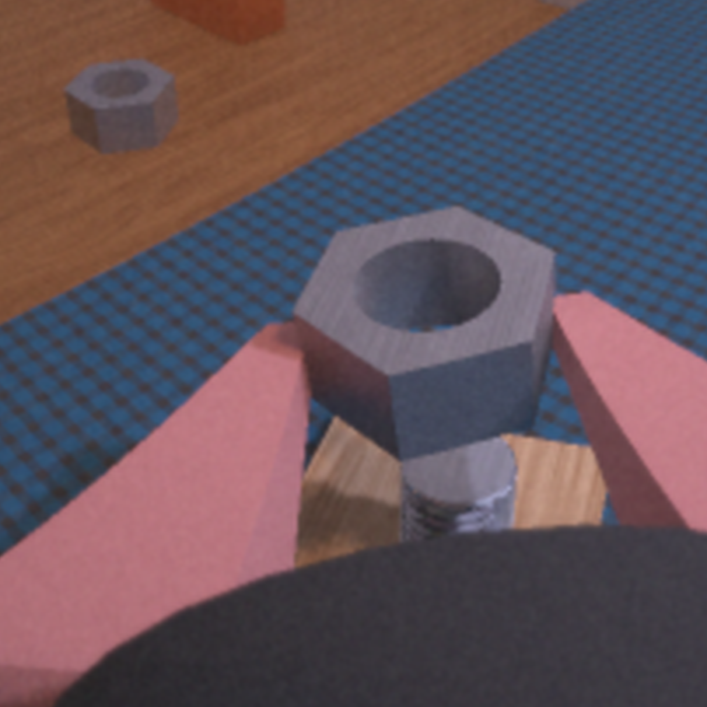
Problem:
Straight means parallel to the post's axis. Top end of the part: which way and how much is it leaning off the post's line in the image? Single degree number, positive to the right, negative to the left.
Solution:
-4°

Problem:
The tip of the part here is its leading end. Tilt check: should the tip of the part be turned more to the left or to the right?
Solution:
left

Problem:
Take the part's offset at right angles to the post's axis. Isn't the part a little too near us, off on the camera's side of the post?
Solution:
Yes

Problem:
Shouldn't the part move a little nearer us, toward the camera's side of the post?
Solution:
No

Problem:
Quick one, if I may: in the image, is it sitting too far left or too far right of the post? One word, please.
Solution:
left

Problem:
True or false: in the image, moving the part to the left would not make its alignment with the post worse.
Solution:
False

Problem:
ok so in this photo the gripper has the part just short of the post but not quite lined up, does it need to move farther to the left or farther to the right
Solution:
farther to the right
